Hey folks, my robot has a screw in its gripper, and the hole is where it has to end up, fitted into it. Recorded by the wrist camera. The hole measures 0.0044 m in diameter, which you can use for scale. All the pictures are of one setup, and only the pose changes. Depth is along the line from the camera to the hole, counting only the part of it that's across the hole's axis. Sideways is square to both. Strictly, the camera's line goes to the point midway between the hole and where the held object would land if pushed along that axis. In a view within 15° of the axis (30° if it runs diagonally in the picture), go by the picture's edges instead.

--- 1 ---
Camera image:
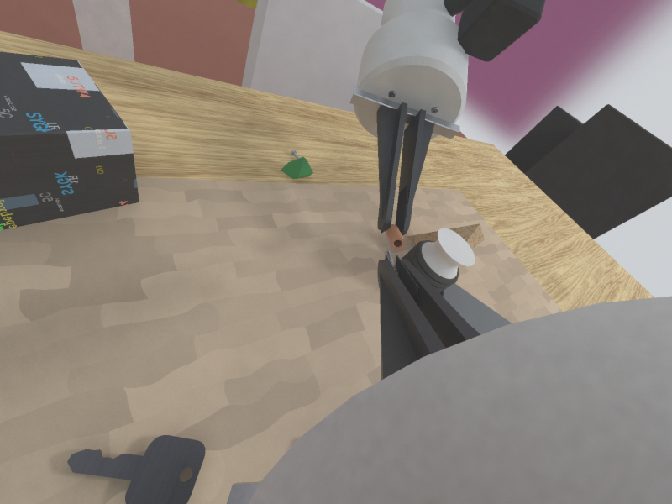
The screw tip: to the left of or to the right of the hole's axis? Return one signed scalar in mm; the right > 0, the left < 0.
-6.9
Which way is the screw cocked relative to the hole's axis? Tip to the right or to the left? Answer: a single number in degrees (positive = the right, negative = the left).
1
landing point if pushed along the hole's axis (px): (385, 244)
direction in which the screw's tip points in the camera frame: [0.08, -0.38, 0.92]

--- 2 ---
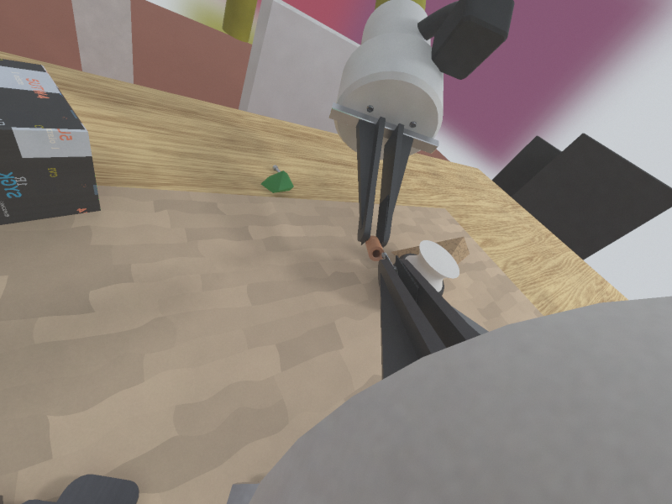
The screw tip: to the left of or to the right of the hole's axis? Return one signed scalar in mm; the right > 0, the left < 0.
3.7
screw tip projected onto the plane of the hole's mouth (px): (383, 253)
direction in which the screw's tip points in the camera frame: [-0.02, -0.32, 0.95]

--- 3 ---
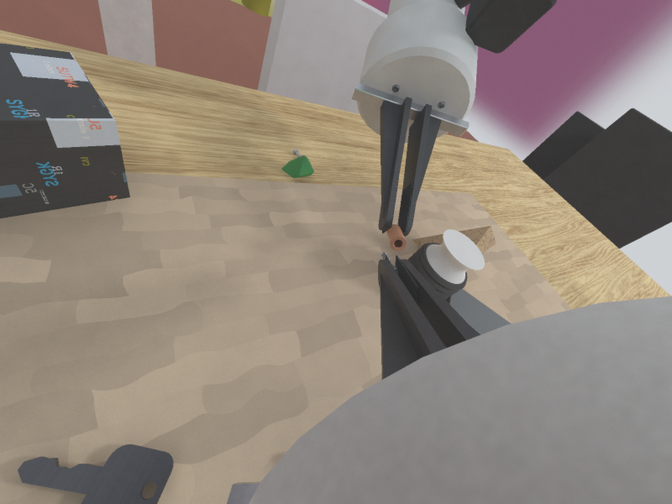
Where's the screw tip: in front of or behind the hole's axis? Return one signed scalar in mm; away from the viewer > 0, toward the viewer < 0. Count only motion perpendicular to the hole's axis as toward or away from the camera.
3.4
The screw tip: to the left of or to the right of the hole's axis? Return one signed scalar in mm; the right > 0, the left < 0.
-8.8
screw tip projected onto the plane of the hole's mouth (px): (383, 253)
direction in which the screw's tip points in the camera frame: [-0.02, -0.32, 0.95]

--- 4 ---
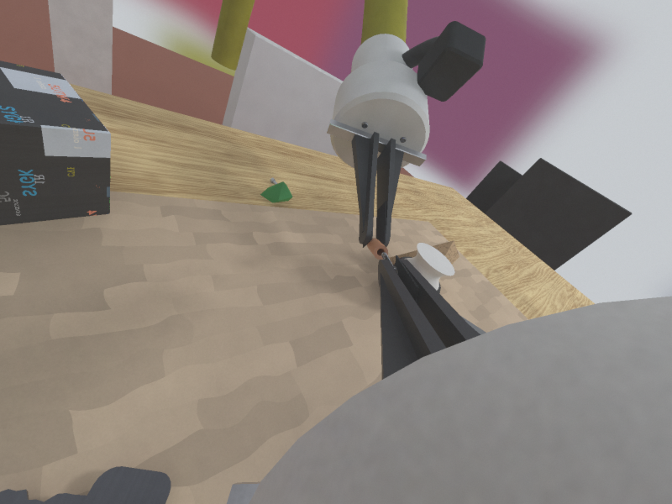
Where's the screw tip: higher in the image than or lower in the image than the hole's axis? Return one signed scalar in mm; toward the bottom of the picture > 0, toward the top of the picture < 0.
-1.5
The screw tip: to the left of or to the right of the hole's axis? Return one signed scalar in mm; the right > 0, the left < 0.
-0.8
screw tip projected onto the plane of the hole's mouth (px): (379, 250)
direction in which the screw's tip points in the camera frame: [-0.02, -0.32, 0.95]

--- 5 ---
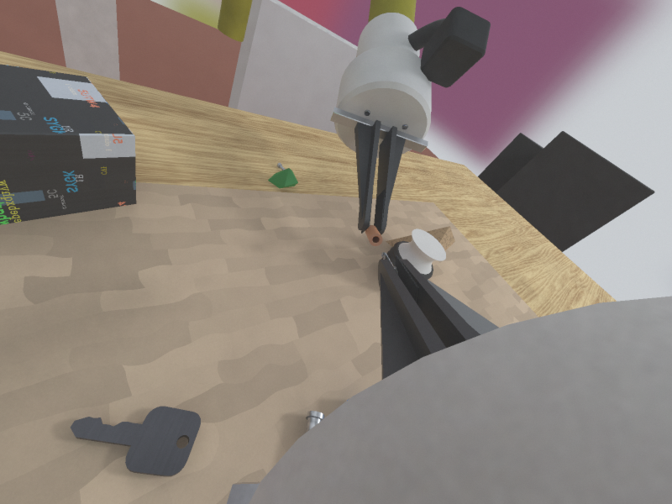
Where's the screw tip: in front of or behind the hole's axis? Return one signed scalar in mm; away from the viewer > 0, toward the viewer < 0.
0.0
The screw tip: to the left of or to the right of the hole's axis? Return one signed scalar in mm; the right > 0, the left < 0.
0.0
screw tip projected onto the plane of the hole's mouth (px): (375, 239)
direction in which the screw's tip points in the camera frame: [-0.02, -0.32, 0.95]

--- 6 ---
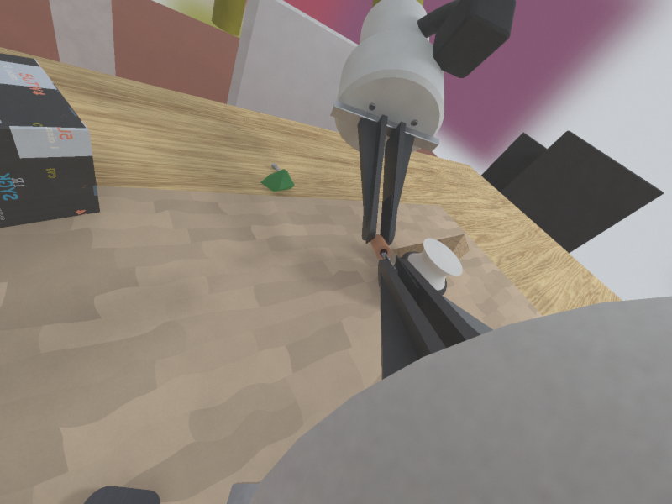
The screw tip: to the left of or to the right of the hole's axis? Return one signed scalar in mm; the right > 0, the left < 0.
-0.2
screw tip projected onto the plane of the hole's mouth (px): (383, 253)
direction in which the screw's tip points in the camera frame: [-0.02, -0.32, 0.95]

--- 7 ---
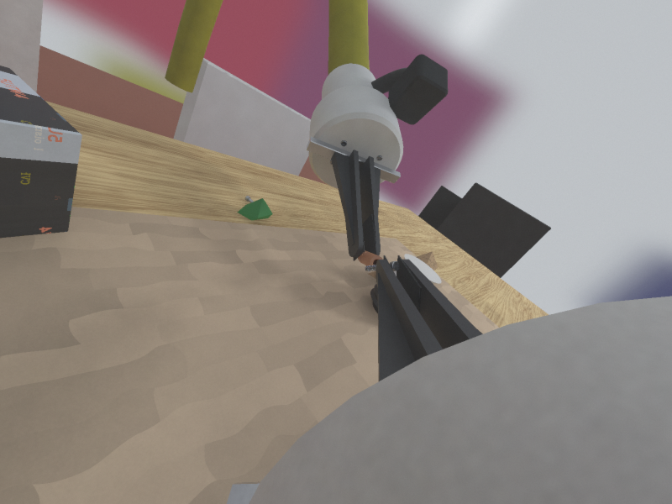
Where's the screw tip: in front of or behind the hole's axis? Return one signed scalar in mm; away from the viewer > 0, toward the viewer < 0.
-7.8
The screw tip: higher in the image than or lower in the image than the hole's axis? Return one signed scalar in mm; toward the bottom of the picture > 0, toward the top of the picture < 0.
5.3
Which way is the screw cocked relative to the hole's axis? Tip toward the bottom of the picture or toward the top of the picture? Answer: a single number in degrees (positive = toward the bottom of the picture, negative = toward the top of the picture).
19
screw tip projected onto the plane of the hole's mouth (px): (361, 265)
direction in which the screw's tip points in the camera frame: [-0.45, 0.12, 0.88]

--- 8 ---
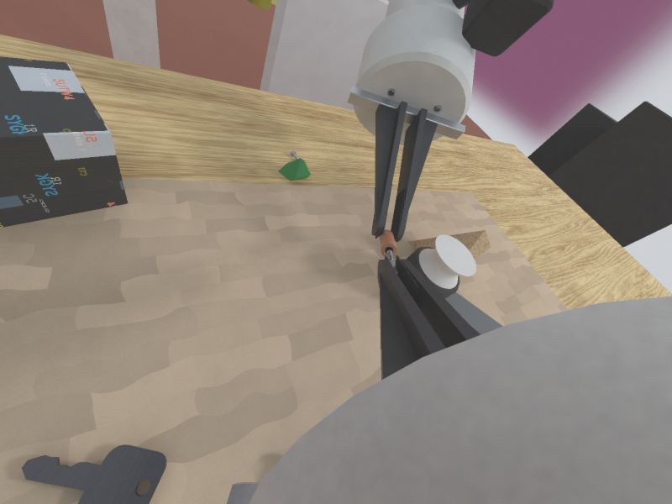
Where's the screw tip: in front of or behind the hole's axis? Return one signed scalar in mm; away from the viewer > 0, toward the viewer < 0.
0.1
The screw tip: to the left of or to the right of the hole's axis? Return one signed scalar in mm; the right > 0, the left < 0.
0.2
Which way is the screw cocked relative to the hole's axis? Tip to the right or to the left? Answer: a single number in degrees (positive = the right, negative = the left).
0
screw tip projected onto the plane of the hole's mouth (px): (389, 251)
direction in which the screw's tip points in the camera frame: [0.11, -0.40, 0.91]
